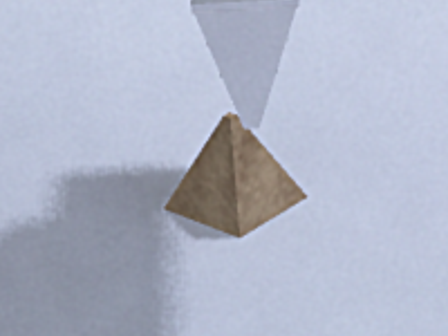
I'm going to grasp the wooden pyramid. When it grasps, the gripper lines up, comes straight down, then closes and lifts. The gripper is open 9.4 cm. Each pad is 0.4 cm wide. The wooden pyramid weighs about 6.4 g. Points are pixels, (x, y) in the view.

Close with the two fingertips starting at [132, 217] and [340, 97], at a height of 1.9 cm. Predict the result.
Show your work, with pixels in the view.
Way in: clear.
The fingers overlap it by 0.9 cm from their tips.
Width at the pads: 1.2 cm
Once gripped, the pads press on it about 25° from head-on.
Weight: about 6.4 g
Center of mass: [234, 179], 0.5 cm horizontally from the middle of where it's gripped
The pads can hold that.
Answer: It's held firmly, and lifts cleanly.
